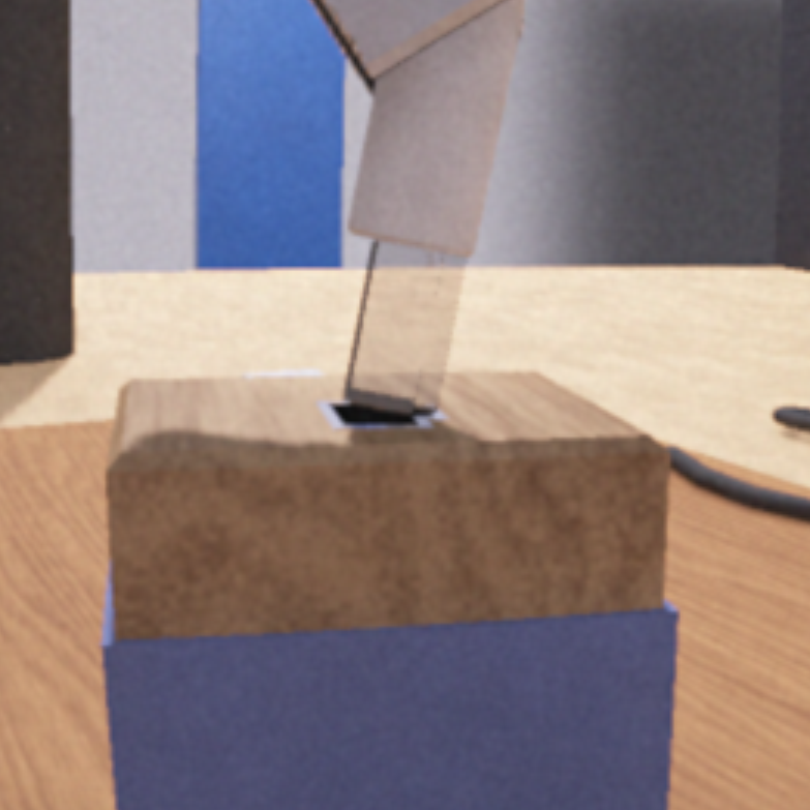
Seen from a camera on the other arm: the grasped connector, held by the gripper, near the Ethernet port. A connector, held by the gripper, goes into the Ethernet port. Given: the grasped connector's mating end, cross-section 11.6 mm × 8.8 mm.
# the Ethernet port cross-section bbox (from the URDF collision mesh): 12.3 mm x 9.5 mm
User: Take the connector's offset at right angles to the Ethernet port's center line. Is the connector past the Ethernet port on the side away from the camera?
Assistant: No

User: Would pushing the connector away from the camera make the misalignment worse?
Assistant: No

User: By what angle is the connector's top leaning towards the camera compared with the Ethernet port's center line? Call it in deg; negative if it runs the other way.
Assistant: -2

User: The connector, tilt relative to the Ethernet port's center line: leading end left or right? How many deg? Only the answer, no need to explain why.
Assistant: Left, 10°

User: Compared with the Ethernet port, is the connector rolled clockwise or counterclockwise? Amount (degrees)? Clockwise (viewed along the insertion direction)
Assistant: Clockwise, 13°

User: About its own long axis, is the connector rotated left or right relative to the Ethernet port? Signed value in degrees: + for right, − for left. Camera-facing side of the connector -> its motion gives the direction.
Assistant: -13

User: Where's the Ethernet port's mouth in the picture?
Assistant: (372, 414)

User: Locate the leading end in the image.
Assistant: (380, 400)

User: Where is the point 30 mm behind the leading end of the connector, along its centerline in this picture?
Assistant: (441, 89)

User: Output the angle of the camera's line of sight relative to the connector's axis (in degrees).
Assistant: 82°

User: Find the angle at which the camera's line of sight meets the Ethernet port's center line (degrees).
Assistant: 80°

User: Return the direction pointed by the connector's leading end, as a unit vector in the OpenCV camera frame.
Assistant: [-0.20, 0.97, 0.12]

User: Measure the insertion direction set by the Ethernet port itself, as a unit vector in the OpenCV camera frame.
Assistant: [-0.02, 0.98, 0.17]

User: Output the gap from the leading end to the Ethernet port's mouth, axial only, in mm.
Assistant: 2.1 mm

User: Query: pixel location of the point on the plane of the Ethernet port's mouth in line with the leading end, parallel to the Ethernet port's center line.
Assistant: (380, 422)
